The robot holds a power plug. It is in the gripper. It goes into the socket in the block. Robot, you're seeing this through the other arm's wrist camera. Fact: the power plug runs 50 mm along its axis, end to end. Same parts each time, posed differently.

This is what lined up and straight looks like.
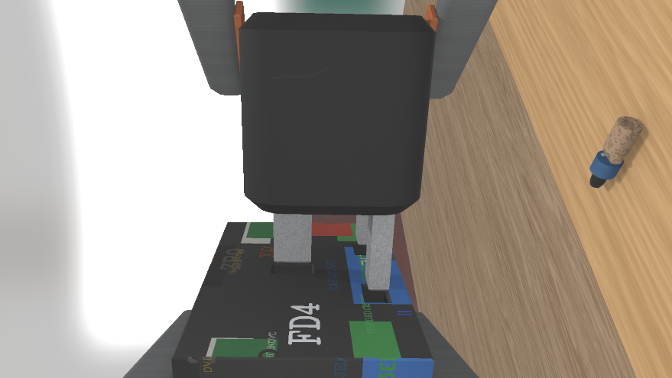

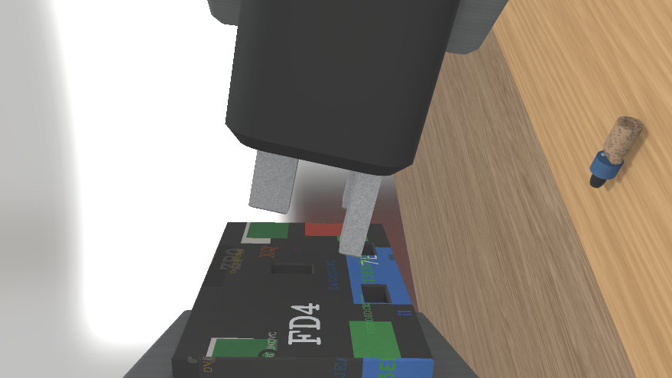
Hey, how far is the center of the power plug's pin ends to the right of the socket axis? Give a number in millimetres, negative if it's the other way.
-4.9
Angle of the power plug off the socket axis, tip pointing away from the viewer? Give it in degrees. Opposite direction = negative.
3
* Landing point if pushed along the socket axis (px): (304, 275)
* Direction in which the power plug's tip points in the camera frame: [-0.20, 0.90, 0.40]
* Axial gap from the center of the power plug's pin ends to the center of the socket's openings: 13.6 mm

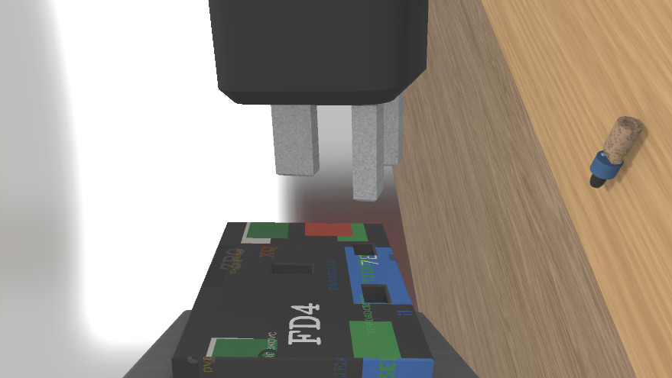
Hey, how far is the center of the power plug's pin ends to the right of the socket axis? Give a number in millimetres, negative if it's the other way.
0.8
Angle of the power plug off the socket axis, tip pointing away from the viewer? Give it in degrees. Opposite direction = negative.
1
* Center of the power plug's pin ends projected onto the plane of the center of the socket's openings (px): (330, 275)
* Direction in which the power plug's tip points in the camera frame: [0.05, 0.93, 0.37]
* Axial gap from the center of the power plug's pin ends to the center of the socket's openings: 22.2 mm

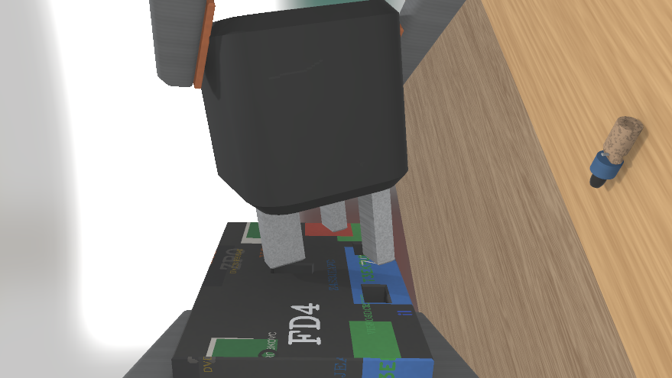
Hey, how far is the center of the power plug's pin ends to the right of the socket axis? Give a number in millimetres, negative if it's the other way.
-2.3
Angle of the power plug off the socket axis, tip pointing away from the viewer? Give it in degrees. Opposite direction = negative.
0
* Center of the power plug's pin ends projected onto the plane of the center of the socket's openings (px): (316, 264)
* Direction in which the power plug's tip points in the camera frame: [0.12, 0.93, 0.35]
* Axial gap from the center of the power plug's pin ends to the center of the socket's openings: 2.8 mm

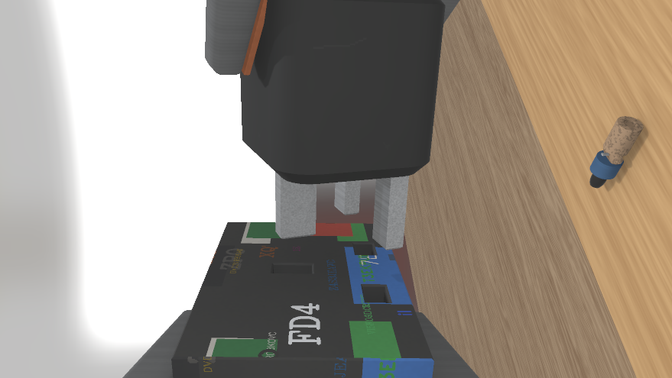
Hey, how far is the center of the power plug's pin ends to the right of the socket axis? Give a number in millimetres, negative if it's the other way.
-0.2
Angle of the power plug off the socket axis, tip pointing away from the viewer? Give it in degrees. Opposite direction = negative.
0
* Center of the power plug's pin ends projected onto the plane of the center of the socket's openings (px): (326, 257)
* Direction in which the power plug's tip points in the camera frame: [-0.02, 0.93, 0.35]
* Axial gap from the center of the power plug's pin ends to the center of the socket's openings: 6.5 mm
